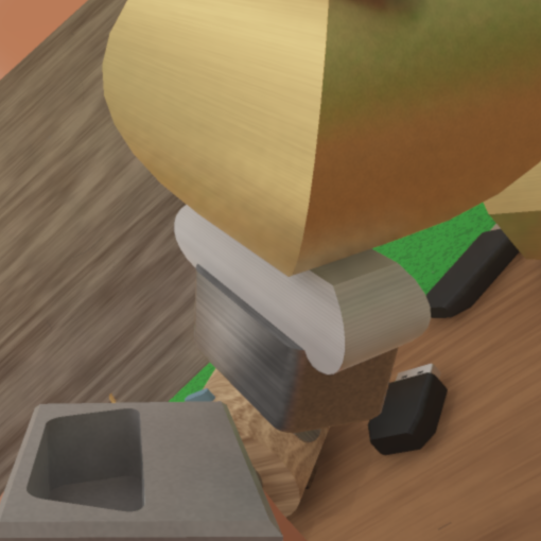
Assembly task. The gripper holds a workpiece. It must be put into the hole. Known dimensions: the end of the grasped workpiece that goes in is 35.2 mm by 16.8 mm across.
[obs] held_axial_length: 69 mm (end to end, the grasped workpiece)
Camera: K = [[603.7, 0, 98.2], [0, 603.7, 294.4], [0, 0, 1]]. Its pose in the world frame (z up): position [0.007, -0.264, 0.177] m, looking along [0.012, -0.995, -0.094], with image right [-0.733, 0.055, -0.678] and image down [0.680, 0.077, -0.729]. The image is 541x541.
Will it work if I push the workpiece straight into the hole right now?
No. Tilt the workpiece's back end 22 degrees away from the viewer, pivoting on its tip. Turn it 26 degrees clockwise, as seen from its back end. Shift the workpiece 30.8 mm to the left and 13.0 mm toward the viewer. Then push it straight in.

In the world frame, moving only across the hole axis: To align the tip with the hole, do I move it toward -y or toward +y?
+y

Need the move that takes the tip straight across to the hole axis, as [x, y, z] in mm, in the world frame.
[25.5, 6.7, 20.6]

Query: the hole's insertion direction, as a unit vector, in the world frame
[0.64, -0.13, -0.76]

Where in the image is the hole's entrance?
(89, 451)

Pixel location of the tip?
(271, 371)

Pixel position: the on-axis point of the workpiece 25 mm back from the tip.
(285, 247)

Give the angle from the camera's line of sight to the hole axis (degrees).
63

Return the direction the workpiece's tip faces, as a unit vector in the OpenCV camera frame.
[0.07, 0.83, 0.56]

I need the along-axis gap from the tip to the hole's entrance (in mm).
9.9

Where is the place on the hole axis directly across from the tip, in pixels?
(87, 395)

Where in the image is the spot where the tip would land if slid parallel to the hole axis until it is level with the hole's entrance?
(269, 423)

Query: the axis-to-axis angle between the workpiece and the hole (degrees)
22
